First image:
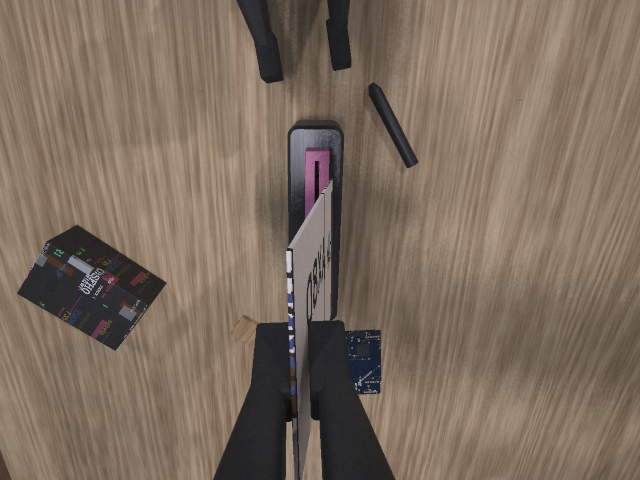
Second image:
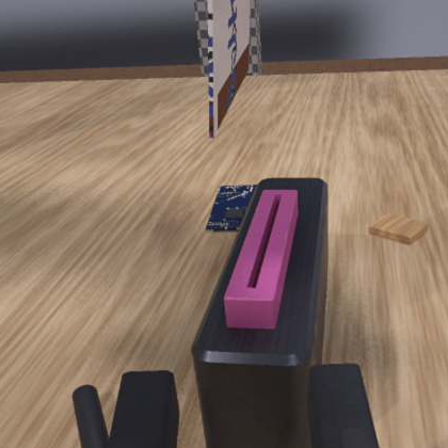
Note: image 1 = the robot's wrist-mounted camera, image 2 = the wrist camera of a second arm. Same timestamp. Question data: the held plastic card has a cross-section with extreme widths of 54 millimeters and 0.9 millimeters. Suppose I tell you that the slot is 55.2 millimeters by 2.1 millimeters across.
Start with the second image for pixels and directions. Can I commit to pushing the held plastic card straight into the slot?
Not yet. Swing the held plastic card's tail end 5° left and 5° to the far side, pivoting on its leading end. Shift the held plastic card 6.4 mm right and 1.1 mm to the near side. Then slide it straight in.
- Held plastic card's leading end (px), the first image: (331, 246)
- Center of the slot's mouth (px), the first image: (316, 217)
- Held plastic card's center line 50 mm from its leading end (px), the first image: (316, 302)
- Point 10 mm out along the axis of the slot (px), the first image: (315, 224)
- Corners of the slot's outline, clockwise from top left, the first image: (314, 161), (319, 161), (317, 268), (313, 268)
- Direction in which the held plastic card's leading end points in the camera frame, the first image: [0.12, -0.30, 0.95]
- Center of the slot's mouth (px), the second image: (267, 233)
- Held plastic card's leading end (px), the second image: (232, 98)
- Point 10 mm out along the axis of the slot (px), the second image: (265, 200)
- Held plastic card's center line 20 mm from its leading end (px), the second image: (233, 8)
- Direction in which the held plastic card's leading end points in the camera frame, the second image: [-0.04, 0.83, 0.55]
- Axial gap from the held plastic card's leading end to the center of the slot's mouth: 36.7 mm
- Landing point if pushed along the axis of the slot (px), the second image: (243, 233)
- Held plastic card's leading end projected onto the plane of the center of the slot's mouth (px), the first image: (329, 218)
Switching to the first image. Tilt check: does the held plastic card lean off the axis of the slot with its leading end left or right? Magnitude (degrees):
Right, 6°
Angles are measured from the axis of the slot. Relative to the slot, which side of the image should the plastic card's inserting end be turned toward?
Left
